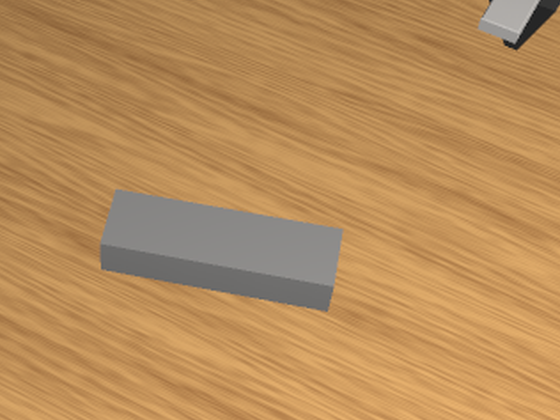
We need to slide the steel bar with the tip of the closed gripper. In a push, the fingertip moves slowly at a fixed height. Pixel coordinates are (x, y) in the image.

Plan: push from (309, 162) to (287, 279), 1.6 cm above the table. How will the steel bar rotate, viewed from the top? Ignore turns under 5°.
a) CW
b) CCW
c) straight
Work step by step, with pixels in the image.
In the image, it goes mostly down.
The center of mass is at (220, 249).
The push's line passes right of the center of mass.
Pushing down, right of the center of mass, turns it clockwise.
Answer: a
